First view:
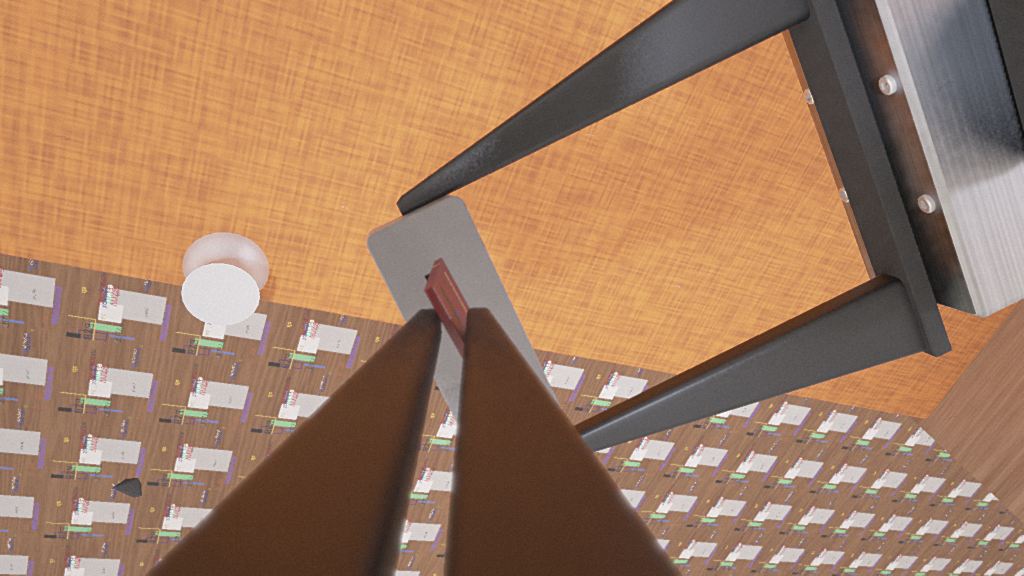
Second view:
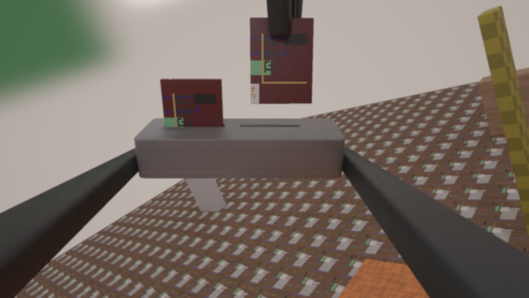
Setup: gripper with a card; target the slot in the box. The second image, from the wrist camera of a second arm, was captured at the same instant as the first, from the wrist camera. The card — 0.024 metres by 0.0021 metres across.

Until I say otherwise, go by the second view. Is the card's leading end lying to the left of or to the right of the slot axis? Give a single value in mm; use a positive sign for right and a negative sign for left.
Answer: +4
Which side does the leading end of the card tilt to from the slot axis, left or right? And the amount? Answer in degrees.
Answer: Right, 1 degree
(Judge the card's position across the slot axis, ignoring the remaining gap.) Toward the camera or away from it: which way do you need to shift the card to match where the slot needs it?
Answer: Away
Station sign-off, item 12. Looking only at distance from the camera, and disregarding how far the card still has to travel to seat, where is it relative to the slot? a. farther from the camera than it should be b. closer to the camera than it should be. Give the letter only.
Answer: b
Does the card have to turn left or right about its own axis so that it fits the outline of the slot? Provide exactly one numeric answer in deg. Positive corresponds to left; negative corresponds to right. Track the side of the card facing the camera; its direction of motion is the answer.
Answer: +3
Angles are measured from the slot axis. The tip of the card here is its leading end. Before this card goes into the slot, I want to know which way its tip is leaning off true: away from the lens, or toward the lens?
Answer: Toward the lens
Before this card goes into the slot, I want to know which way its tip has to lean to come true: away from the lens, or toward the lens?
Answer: Away from the lens
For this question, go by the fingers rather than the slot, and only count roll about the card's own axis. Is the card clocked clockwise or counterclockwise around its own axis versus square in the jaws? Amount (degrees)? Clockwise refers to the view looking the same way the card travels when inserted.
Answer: Counterclockwise, 26 degrees
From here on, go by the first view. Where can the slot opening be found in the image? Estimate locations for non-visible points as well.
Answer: [448, 314]
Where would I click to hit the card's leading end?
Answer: [460, 300]
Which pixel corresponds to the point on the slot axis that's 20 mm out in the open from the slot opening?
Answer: [458, 329]
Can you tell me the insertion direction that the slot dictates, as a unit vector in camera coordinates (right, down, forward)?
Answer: [-0.20, -0.15, 0.97]
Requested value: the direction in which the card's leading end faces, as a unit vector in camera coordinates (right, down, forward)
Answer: [-0.04, -0.23, 0.97]
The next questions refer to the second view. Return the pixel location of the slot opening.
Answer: [270, 125]
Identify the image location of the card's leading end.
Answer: [281, 103]
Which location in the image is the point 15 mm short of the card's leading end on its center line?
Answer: [281, 64]
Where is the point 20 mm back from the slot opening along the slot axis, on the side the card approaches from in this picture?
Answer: [270, 77]
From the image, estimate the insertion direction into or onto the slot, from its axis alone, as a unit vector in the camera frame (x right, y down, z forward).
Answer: [0.00, 0.93, 0.36]
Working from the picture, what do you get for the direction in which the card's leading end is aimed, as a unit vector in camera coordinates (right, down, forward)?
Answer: [0.00, 0.98, 0.19]
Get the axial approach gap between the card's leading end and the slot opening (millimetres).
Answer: 10 mm
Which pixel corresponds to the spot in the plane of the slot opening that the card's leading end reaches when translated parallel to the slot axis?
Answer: [280, 128]
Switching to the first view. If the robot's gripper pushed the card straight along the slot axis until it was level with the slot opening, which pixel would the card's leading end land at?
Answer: [455, 294]
